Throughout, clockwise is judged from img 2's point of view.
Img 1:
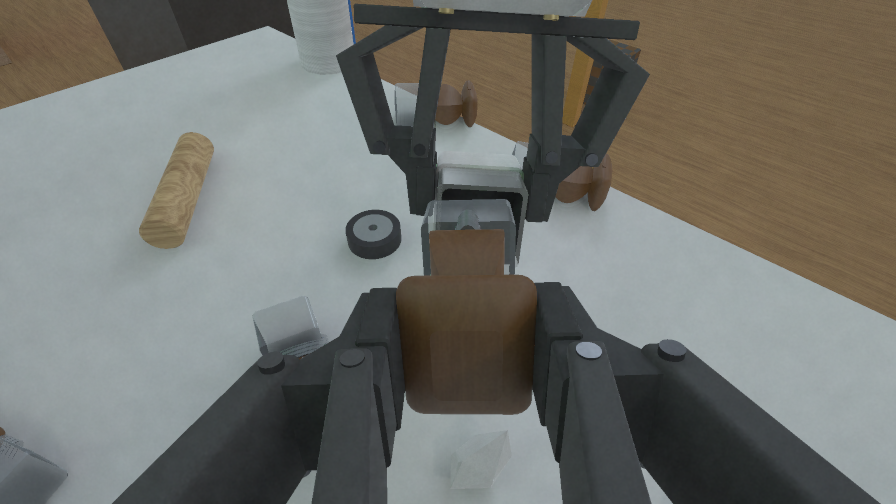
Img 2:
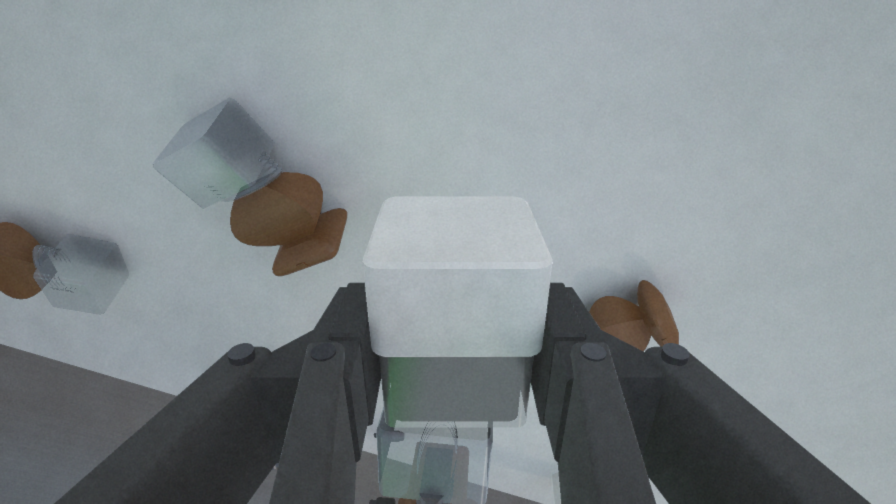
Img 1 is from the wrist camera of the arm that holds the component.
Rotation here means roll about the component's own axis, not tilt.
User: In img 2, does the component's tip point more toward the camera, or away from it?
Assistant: Toward
